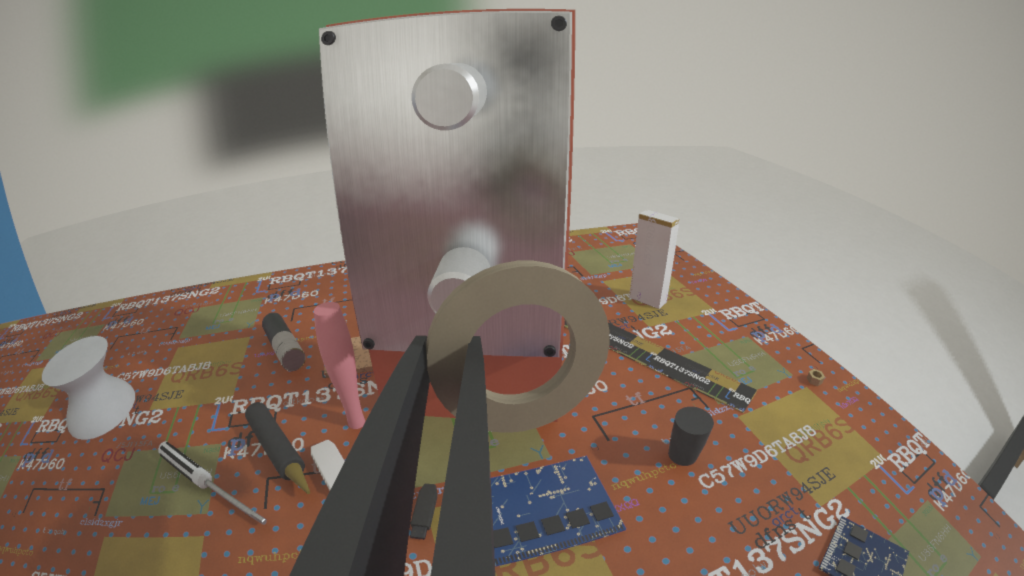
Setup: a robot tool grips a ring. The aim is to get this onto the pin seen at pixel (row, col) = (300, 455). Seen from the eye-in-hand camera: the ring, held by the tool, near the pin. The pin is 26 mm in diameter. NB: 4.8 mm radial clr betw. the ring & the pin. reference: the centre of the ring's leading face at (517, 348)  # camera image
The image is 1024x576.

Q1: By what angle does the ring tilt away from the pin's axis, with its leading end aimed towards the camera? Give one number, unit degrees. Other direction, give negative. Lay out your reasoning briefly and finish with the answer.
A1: Leading end at (517, 348)
10 mm back along its center line: (526, 363)
If it were straight, that would be at (516, 367)
The difference has a component of 4.9 px towards the camera
At about 2.61 px/mm, that's 4.9 / 2.61 = 1.9 mm
Its tail end leans asin(1.9 / 10) = 11° that way, so its leading end points away from the camera
Final answer: -11
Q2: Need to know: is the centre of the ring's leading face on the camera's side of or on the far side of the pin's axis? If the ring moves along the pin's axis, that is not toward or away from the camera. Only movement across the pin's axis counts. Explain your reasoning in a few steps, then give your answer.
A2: Leading end at (517, 348), pin at (455, 300)
Gap along the axis ≈ 52.0 mm
Pushed straight on, it lands at (523, 275)
Its miss has a component of 38.9 px towards the camera
Scale that way ≈ 2.04 px/mm
Offset = 38.9 / 2.04 = 19.1 mm
Final answer: camera's side
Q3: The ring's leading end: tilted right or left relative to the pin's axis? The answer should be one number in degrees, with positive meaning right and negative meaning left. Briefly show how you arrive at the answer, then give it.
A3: Leading end at (517, 348)
10 mm back along its center line: (526, 363)
If it were straight, that would be at (516, 367)
The difference has a component of 8.6 px right
At about 3.28 px/mm, that's 8.6 / 3.28 = 2.6 mm
Its tail end leans asin(2.6 / 10) = 15° that way, so its leading end points left
Final answer: -15
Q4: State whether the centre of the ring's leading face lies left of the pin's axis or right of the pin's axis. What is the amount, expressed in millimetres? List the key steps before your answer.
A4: Leading end at (517, 348), pin at (455, 300)
Gap along the axis ≈ 52.0 mm
Pushed straight on, it lands at (523, 275)
Its miss has a component of 61.8 px right
Scale that way ≈ 2.34 px/mm
Offset = 61.8 / 2.34 = 26.4 mm
Final answer: right, 26.4 mm
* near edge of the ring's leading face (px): (534, 260)
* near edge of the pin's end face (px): (459, 278)
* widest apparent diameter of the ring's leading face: 182 px
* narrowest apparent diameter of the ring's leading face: 155 px
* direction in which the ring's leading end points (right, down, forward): [-0.24, -0.35, 0.91]
